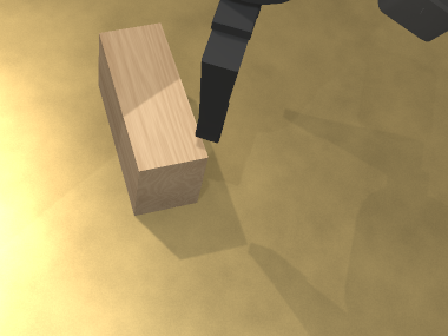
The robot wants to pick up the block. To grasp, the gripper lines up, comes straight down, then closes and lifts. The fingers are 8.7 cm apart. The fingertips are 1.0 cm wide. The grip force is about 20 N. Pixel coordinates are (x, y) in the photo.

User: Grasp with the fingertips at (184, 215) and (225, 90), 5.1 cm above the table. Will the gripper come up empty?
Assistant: Yes.
